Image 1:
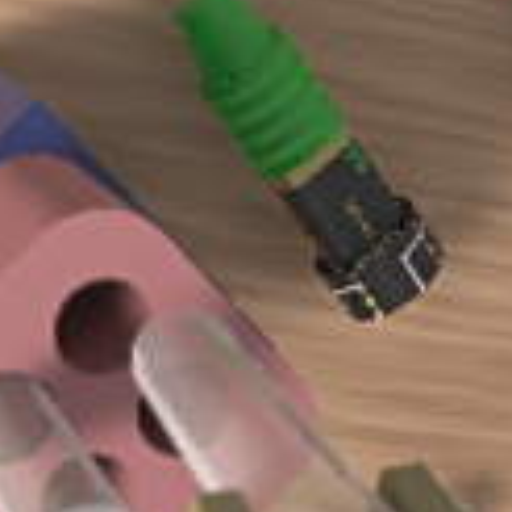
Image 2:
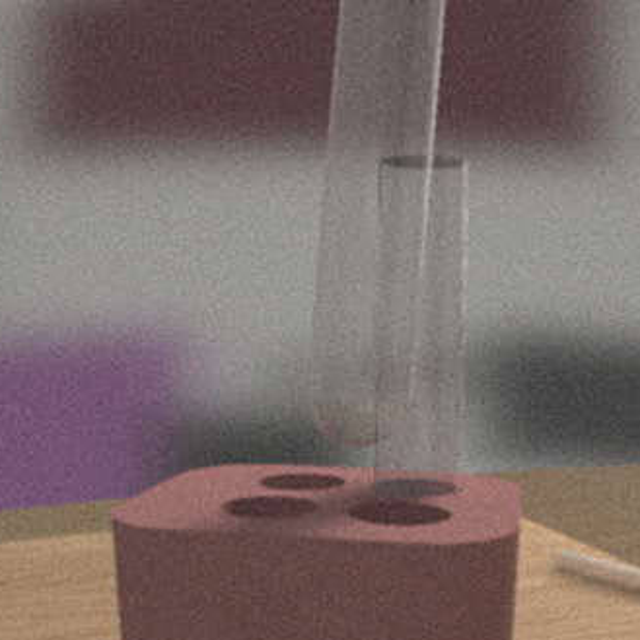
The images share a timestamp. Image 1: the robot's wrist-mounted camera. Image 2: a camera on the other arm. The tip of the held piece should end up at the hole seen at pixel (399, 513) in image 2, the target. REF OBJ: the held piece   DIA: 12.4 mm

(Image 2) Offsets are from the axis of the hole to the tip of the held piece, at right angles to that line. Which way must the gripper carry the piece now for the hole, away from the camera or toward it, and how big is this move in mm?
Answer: Away from the camera, 4 mm.
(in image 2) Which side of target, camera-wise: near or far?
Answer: Near.
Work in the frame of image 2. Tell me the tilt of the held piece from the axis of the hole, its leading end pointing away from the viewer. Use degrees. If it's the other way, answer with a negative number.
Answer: -2
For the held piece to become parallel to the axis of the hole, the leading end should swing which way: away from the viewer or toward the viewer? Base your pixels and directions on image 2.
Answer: away
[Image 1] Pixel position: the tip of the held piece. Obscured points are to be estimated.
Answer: [172, 344]
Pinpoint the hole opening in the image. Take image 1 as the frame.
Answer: [103, 327]
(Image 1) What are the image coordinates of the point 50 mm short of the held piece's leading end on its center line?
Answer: [276, 480]
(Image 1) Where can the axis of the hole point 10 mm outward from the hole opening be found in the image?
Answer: [122, 348]
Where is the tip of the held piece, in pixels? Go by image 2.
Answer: [355, 444]
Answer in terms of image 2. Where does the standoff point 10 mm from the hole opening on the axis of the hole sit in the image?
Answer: [401, 435]
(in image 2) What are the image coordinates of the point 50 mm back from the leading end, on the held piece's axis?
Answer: [389, 42]
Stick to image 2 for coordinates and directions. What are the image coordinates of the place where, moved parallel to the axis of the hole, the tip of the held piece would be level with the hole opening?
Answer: [355, 519]
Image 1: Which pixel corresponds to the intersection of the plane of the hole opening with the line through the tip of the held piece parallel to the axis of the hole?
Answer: [152, 325]
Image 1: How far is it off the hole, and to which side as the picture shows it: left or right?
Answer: 7 mm to the right
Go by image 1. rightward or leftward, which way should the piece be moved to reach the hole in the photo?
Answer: leftward
